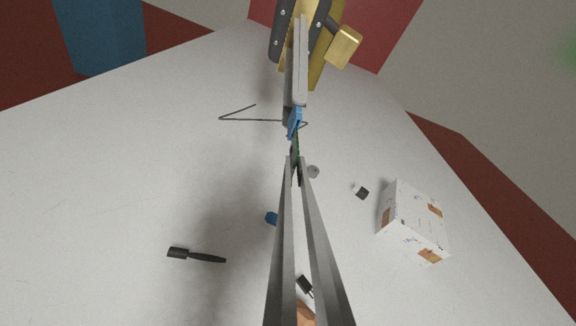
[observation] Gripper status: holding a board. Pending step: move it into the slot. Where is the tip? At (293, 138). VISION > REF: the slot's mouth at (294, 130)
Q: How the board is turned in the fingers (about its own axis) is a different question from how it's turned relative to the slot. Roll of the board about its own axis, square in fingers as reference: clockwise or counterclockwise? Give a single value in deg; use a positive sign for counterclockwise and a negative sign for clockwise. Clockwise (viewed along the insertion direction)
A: -11

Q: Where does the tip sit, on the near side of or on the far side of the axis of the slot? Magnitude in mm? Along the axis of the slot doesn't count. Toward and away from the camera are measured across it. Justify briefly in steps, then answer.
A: Tip at (293, 138), slot at (294, 130)
Gap along the axis ≈ 6.2 mm
Pushed straight in, it lands at (293, 133)
Its miss has a component of 2.9 px to the far side
Scale that way ≈ 0.88 px/mm
Offset = 2.9 / 0.88 = 3.3 mm
So: far side, 3.3 mm

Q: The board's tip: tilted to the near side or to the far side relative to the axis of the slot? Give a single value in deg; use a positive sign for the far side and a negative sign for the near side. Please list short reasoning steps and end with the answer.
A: If it were straight, the board would be seen about 46° from end-on
It's seen about 32° from end-on
Its rear end leans 46 - 32 = 14° to the near side, so its tip points to the far side
So: 14

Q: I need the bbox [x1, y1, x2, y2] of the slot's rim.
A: [289, 119, 300, 139]

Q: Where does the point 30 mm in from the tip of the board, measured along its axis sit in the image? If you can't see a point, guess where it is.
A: (294, 161)
